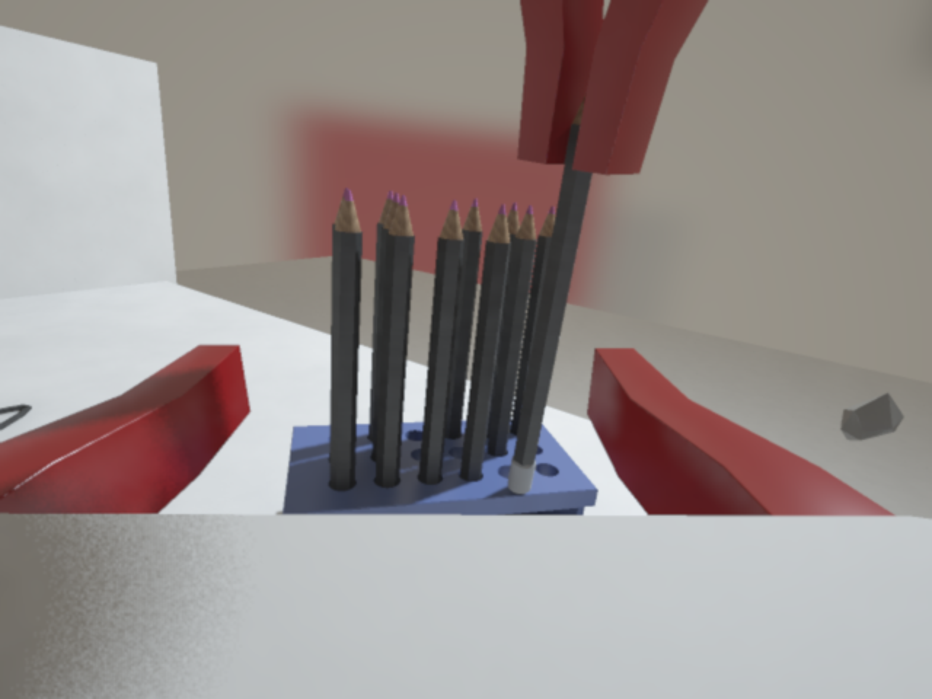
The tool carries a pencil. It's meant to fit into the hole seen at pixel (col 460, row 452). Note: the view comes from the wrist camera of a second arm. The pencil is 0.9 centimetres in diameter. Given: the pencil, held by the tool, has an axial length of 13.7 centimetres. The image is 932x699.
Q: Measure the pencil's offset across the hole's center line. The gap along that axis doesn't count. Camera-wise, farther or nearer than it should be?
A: Nearer
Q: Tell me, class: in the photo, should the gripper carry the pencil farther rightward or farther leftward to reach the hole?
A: It should carry it farther leftward.
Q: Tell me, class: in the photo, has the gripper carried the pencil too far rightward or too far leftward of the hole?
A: It has carried it too far rightward.
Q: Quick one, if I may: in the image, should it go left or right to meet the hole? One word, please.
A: left
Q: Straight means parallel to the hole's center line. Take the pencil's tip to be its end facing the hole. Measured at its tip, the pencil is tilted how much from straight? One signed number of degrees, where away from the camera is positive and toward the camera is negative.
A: +7°
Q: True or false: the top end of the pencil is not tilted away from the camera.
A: True
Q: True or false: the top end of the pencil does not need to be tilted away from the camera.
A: False
